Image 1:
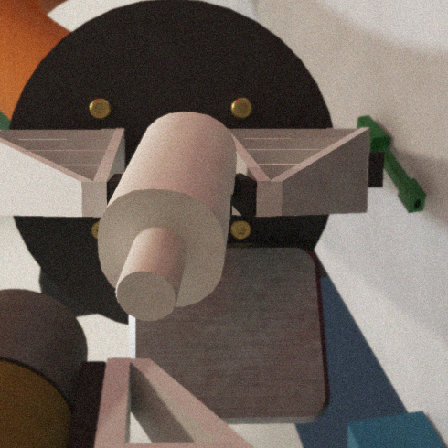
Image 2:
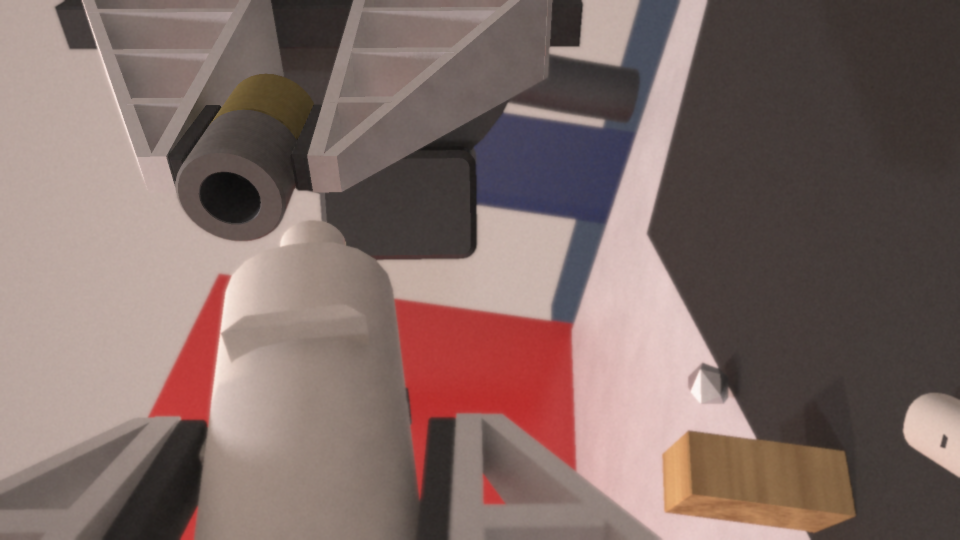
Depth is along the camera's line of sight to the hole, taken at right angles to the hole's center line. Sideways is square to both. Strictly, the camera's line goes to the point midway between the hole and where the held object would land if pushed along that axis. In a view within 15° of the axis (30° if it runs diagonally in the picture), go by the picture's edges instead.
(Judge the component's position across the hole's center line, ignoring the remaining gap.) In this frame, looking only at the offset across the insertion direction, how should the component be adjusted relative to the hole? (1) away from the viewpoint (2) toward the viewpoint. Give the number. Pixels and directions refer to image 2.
1
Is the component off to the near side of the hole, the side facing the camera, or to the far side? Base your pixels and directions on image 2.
near
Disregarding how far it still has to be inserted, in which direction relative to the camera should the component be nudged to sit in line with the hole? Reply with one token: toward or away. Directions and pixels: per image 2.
away
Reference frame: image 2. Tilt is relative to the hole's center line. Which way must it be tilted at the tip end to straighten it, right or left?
right
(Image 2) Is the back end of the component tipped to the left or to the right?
right
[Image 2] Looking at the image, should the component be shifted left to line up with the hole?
Yes
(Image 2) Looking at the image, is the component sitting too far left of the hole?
No
